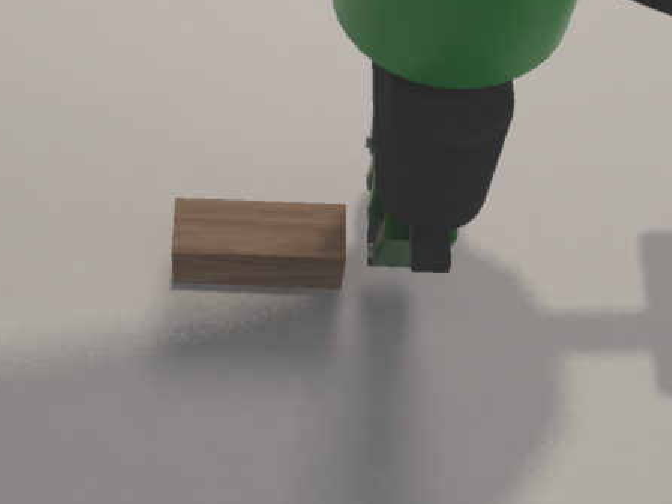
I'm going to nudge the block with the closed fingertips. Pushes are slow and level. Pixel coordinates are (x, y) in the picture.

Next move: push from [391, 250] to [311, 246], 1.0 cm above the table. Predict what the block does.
It slides along with almost no turn.
